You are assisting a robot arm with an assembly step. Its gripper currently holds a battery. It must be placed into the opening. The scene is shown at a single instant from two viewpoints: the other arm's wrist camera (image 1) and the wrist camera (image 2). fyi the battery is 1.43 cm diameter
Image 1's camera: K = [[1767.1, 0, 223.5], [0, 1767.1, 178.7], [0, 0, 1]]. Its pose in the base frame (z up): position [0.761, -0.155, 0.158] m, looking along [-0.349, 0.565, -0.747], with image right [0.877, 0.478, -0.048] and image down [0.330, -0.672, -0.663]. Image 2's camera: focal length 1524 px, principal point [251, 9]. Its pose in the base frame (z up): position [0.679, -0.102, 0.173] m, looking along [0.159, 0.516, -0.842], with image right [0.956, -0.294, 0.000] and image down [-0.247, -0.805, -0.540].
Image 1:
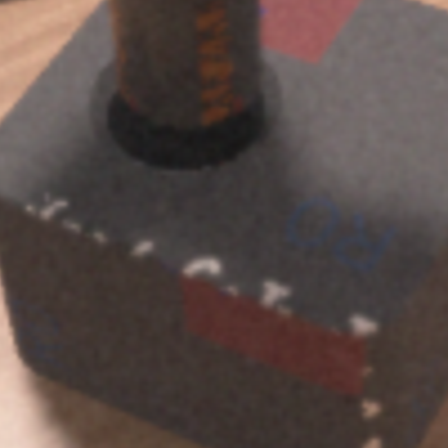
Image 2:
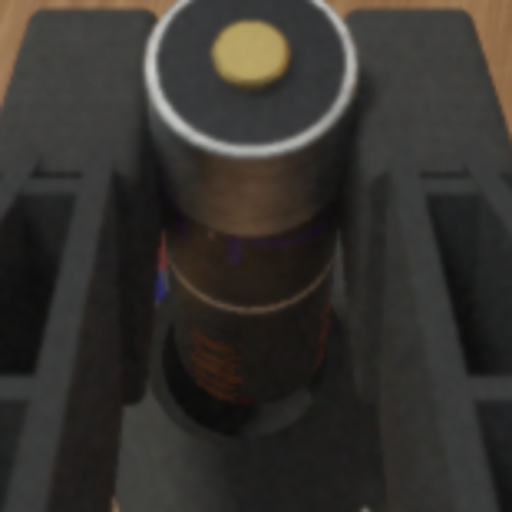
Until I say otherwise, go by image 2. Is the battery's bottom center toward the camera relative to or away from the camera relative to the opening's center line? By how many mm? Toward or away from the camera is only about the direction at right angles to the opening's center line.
0 mm
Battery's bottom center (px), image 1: [190, 77]
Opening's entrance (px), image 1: [185, 100]
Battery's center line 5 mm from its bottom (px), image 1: [187, 40]
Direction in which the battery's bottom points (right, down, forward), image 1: [0.05, 0.66, 0.75]
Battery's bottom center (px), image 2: [251, 332]
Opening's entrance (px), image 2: [244, 349]
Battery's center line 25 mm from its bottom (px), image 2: [251, 219]
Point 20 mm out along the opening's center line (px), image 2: [243, 267]
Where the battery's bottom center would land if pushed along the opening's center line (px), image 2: [251, 345]
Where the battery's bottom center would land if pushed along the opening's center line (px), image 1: [193, 100]
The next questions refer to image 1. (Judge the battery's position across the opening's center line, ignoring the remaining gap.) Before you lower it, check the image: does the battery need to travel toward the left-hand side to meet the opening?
Yes
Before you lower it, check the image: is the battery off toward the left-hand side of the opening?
No
